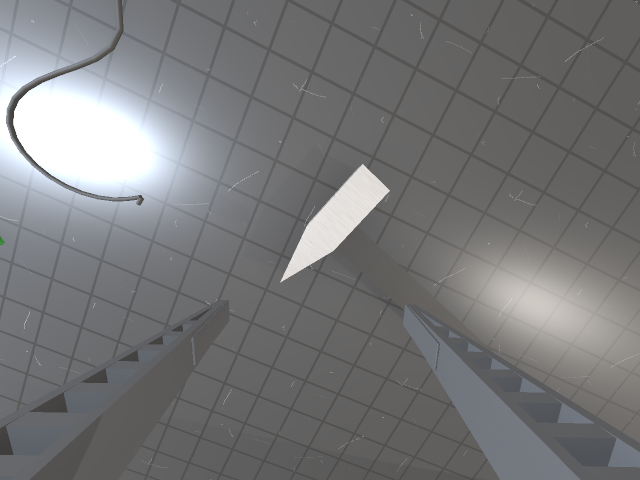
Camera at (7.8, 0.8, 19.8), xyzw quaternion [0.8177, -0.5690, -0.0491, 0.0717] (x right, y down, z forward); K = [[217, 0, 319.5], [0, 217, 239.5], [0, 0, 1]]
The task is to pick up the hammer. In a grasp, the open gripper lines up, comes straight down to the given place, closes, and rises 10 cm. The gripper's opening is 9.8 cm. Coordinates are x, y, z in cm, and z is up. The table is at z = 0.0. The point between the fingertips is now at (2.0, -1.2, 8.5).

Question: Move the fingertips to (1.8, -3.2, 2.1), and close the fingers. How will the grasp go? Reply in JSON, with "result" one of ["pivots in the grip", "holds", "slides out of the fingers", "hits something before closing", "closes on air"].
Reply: {"result": "hits something before closing"}

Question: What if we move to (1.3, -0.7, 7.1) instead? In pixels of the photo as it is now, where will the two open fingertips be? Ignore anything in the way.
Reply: (227, 306) and (383, 309)

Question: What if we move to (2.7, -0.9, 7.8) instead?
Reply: (233, 292) and (399, 296)

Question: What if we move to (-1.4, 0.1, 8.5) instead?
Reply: (191, 354) and (360, 357)

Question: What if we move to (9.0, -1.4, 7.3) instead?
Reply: (276, 192) and (449, 197)

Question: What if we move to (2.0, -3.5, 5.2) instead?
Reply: (279, 298) and (415, 301)

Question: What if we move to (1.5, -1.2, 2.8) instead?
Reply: (256, 281) and (375, 284)

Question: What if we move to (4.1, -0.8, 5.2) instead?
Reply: (251, 258) and (392, 262)

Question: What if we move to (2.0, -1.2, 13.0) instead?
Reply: (178, 371) and (450, 377)
